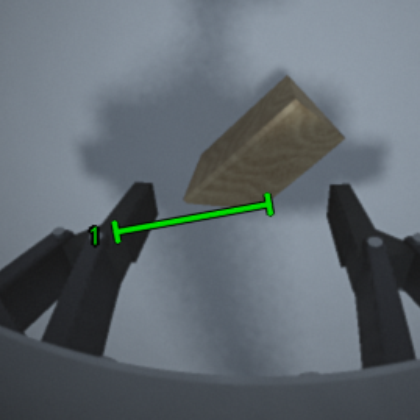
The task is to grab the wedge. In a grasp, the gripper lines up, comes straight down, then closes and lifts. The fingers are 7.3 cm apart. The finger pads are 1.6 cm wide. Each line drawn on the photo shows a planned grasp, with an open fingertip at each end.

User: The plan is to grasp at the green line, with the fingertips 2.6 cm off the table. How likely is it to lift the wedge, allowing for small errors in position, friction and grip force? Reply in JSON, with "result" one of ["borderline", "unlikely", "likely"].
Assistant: {"result": "unlikely"}
